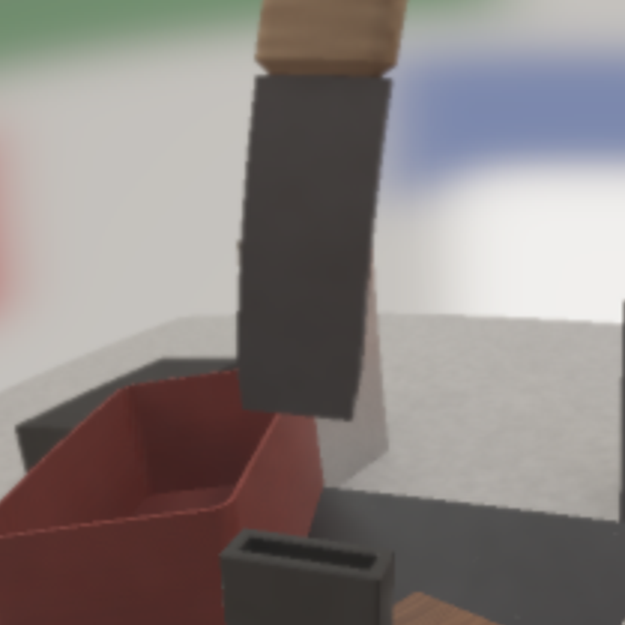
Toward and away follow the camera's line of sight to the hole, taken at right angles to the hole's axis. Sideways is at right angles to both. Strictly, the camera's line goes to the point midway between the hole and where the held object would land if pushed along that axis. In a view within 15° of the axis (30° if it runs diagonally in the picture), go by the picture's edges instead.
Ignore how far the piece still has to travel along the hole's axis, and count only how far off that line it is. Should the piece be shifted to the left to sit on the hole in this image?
No

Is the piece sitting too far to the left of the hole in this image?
Yes

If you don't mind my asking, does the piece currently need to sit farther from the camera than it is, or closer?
farther

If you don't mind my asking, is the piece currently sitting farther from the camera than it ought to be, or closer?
closer
